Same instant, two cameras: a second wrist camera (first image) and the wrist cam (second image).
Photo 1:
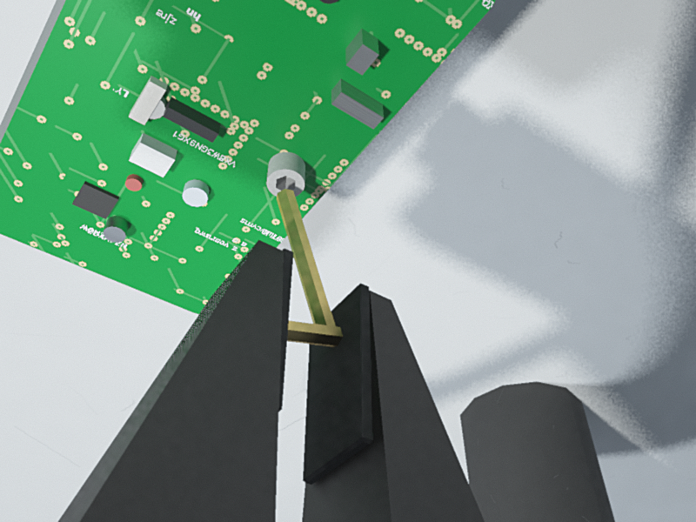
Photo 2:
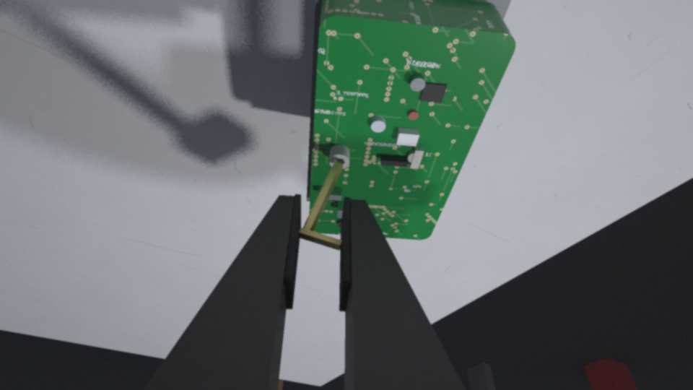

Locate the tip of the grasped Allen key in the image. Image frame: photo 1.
(284, 194)
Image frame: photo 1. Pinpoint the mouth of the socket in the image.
(285, 184)
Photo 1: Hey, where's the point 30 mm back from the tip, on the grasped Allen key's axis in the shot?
(321, 316)
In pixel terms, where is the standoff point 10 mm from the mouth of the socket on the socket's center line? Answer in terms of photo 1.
(283, 217)
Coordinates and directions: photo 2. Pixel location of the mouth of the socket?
(339, 162)
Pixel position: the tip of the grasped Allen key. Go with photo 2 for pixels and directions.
(338, 164)
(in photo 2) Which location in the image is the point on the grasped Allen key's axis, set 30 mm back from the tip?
(310, 224)
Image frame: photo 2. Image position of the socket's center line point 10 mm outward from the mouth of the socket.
(338, 180)
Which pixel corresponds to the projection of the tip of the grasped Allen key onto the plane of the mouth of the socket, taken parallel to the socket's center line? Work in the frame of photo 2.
(338, 160)
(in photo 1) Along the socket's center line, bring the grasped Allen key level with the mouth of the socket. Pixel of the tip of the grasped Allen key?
(285, 186)
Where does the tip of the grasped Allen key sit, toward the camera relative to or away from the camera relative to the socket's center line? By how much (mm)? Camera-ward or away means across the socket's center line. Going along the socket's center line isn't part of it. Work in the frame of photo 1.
away, 1 mm
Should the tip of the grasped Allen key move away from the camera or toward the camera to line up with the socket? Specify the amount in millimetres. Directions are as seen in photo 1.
toward, 1 mm
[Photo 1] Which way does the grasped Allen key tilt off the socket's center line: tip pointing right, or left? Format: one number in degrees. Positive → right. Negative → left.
-16
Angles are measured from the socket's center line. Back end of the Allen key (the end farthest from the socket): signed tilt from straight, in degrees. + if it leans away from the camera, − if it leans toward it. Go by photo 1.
7°
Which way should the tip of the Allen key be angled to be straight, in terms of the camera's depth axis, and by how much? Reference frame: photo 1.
Away from the camera, 7°
